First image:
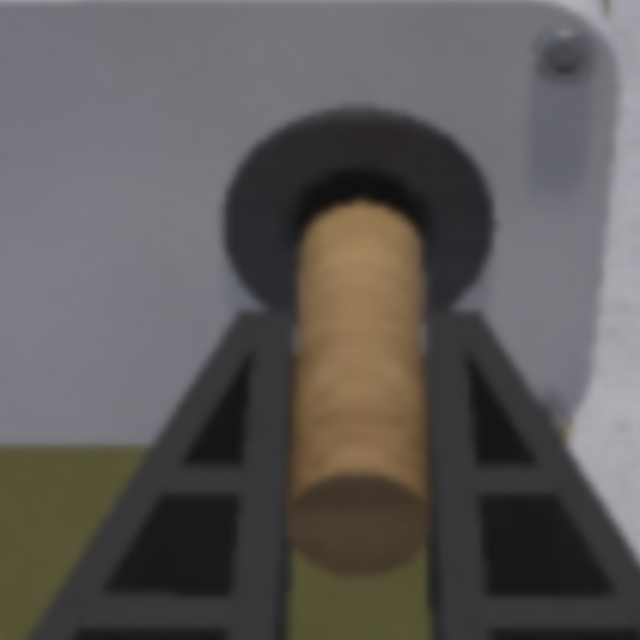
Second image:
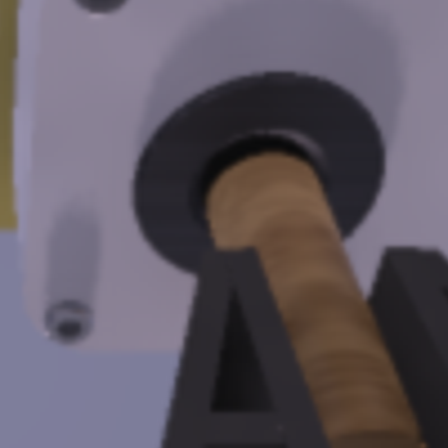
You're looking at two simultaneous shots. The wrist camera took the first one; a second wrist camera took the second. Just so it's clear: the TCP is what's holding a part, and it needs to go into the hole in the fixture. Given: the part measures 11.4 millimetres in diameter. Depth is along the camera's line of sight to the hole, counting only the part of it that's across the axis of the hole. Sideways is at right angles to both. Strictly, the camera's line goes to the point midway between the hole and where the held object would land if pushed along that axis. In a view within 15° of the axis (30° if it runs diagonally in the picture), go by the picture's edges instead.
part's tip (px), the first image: x=361, y=255
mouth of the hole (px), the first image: x=358, y=232
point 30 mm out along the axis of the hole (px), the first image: x=357, y=434
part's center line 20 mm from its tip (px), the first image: x=359, y=387
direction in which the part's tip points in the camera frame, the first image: [0.00, -0.64, 0.77]
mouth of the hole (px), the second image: x=258, y=189
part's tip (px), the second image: x=262, y=200
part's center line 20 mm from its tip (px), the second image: x=307, y=331
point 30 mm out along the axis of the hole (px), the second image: x=326, y=389
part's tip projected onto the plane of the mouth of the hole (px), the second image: x=257, y=184
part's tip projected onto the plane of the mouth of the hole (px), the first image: x=361, y=237

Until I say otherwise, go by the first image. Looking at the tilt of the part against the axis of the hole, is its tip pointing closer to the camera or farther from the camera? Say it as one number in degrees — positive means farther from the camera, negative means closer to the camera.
0
